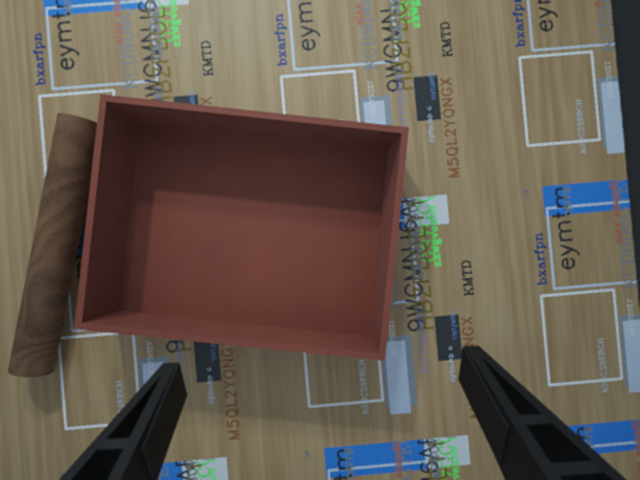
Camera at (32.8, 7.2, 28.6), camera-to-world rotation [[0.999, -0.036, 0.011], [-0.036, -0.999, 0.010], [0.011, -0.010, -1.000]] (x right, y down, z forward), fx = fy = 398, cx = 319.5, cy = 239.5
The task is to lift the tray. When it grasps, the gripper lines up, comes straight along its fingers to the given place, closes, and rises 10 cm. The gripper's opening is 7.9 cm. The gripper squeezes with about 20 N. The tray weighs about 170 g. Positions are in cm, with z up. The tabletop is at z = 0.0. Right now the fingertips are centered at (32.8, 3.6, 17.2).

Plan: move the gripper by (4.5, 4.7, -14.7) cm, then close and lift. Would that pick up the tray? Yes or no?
Yes
